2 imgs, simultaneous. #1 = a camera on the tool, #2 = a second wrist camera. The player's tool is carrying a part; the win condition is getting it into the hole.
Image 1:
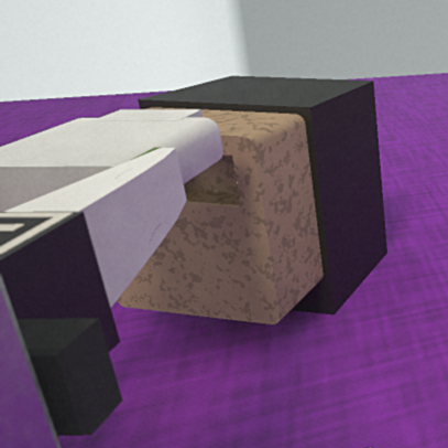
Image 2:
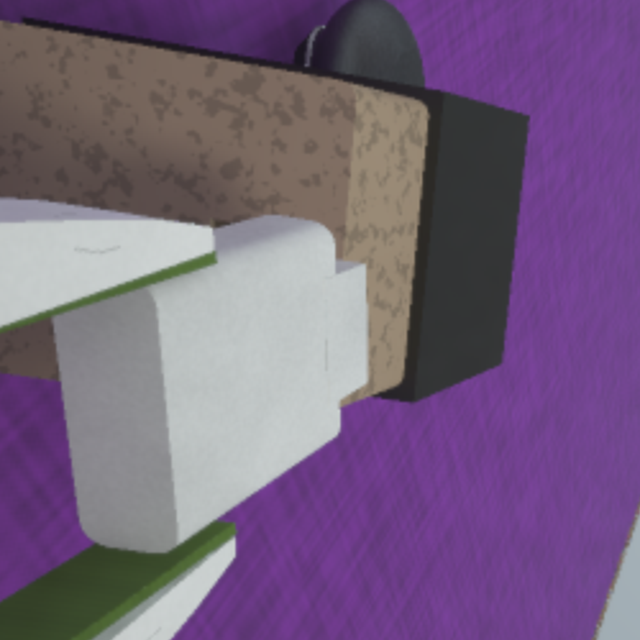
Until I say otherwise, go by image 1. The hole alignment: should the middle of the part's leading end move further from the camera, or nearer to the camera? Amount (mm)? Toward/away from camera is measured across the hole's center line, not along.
further, 6 mm
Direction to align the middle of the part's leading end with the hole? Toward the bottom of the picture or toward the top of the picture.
down
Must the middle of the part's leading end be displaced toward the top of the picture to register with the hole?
no
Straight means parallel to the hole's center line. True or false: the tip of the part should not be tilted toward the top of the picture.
True
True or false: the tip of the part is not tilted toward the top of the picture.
False
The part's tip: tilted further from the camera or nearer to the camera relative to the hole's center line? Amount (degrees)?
further, 9°
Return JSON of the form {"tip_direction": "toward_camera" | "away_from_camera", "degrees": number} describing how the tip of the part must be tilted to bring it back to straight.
{"tip_direction": "toward_camera", "degrees": 9}
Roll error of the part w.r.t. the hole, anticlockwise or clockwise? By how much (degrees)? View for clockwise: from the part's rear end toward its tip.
0°
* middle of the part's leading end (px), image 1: [167, 130]
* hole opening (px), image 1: [198, 178]
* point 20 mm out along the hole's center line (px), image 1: [142, 205]
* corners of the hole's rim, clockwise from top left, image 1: [157, 151], [231, 156], [239, 206], [167, 200]
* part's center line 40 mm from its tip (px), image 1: [48, 189]
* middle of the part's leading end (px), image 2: [331, 317]
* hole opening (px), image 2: [254, 297]
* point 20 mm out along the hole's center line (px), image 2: [167, 309]
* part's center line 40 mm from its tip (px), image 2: [135, 410]
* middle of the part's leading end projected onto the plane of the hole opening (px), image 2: [355, 311]
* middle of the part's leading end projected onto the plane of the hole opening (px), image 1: [188, 123]
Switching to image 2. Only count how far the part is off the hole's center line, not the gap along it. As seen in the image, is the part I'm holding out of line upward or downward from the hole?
downward
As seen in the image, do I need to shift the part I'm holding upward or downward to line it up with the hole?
upward
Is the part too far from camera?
No
